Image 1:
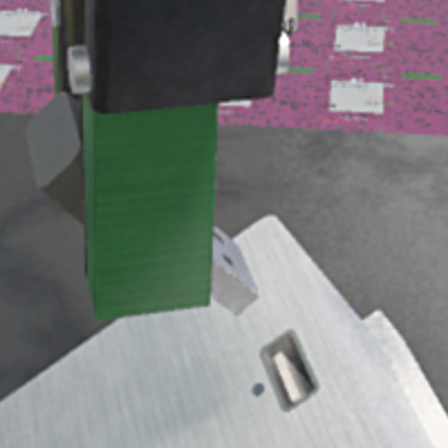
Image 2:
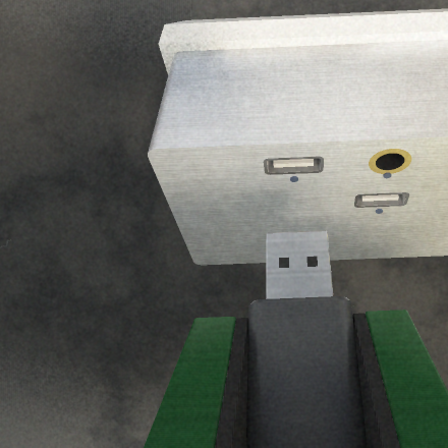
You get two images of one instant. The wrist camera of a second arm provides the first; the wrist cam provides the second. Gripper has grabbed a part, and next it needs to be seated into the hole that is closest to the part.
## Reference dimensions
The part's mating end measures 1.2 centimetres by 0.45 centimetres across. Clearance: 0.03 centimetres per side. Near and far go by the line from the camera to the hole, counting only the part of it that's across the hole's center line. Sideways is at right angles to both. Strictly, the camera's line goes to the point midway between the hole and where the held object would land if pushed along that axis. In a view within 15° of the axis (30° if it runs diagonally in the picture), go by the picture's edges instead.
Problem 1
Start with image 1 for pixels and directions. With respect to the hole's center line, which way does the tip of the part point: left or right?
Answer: Right

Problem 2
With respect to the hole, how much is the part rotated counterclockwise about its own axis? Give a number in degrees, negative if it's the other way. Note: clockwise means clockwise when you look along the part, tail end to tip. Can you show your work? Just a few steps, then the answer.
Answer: Across its tip, its midline runs from (227, 290) to (250, 269)
Matched to the hole, that would run from (227, 290) to (250, 269)
So it's rolled about 0°
Final answer: 0

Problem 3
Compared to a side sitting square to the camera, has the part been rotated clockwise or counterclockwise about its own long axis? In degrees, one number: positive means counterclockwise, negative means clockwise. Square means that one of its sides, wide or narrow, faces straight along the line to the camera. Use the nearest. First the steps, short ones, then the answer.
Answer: Across its tip, its midline runs from (227, 290) to (250, 269)
Square to the camera, that would run from (228, 293) to (248, 267)
So it's rolled about 19° clockwise
Final answer: -19

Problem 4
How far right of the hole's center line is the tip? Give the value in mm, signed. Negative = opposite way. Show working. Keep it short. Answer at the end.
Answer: Tip at (238, 280), hole at (288, 369)
Gap along the axis ≈ 18.8 mm
Pushed straight in, it lands at (306, 357)
Its miss has a component of 21.4 px right
Scale that way ≈ 6.89 px/mm
Offset = 21.4 / 6.89 = 3.1 mm
Final answer: 3.1
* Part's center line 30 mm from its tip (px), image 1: (86, 164)
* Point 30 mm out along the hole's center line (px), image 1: (175, 243)
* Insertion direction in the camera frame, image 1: [0.55, 0.70, 0.45]
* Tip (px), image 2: (296, 234)
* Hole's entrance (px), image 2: (293, 165)
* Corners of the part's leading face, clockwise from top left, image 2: (265, 232), (327, 229), (326, 237), (267, 239)
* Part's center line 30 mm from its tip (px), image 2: (305, 430)
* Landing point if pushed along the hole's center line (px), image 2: (293, 157)
